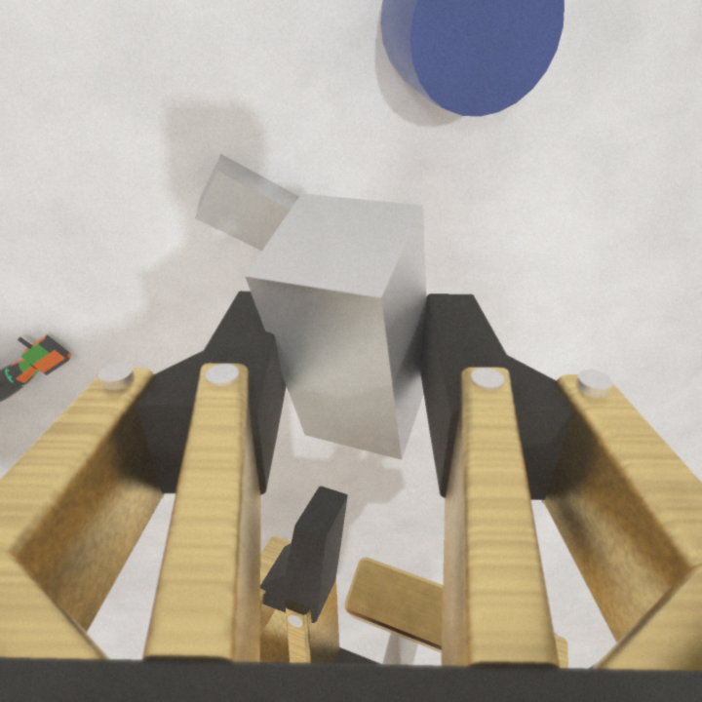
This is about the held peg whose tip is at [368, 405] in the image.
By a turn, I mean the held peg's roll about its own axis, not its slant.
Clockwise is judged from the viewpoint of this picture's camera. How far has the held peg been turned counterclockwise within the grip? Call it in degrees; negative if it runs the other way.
-19

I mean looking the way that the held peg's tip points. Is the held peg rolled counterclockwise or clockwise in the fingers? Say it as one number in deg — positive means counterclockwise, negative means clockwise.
-19

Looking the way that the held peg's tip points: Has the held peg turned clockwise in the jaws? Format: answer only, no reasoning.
yes
